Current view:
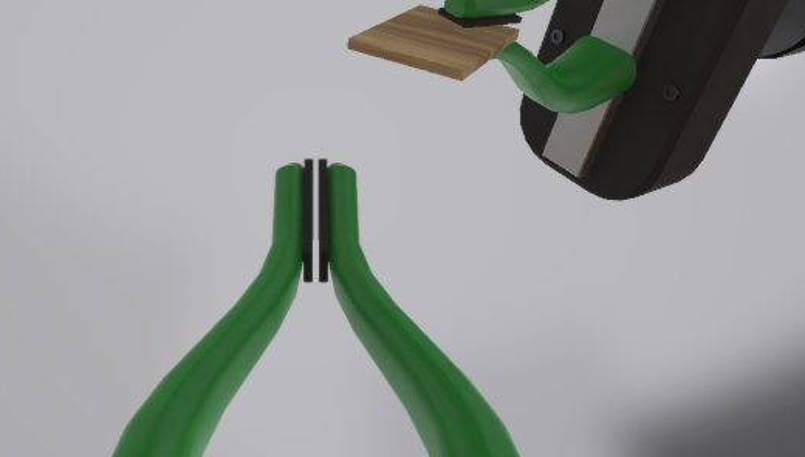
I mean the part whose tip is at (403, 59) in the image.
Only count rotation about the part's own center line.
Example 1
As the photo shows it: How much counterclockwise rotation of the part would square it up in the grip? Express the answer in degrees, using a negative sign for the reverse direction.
-5.5
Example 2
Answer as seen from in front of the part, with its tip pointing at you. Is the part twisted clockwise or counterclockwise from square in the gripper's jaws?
counterclockwise
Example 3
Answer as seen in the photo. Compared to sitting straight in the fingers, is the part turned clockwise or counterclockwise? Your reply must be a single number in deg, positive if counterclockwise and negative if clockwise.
5.5
